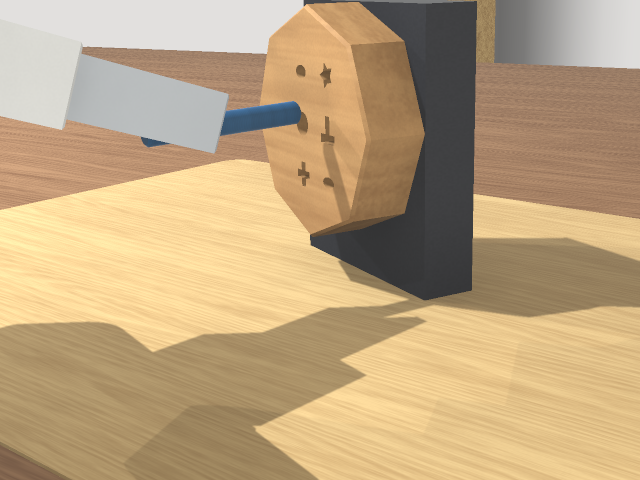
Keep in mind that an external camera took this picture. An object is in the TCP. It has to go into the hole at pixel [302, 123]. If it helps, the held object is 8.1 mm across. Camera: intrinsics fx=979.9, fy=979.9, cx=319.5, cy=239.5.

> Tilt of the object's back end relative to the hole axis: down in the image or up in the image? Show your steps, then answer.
Tip at (296, 112)
20 mm back along its center line: (246, 119)
If it were straight, that would be at (245, 117)
The difference has a component of 2.5 px down in the image
At about 2.93 px/mm, that's 2.5 / 2.93 = 0.9 mm
Its back end leans asin(0.9 / 20) = 3° that way, so its tip points up in the image
Answer: Down
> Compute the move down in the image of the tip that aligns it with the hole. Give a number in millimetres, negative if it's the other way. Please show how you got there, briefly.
Tip at (296, 112), hole at (302, 123)
Gap along the axis ≈ 8.5 mm
Pushed straight in, it lands at (317, 110)
Its miss has a component of 11.9 px up in the image
Scale that way ≈ 2.76 px/mm
Offset = 11.9 / 2.76 = 4.3 mm
Answer: 4.3
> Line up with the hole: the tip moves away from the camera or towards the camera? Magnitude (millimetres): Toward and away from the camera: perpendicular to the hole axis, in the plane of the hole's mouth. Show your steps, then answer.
Tip at (296, 112), hole at (302, 123)
Gap along the axis ≈ 8.5 mm
Pushed straight in, it lands at (317, 110)
Its miss has a component of 16.6 px towards the camera
Scale that way ≈ 1.27 px/mm
Offset = 16.6 / 1.27 = 13.1 mm
Answer: Away, 13.1 mm
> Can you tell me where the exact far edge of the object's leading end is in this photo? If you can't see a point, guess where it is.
(292, 112)
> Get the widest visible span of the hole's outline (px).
24 px
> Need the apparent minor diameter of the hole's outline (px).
11 px
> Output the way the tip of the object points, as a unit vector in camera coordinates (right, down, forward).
[0.84, -0.20, 0.50]
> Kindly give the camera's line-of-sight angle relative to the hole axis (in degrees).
63°
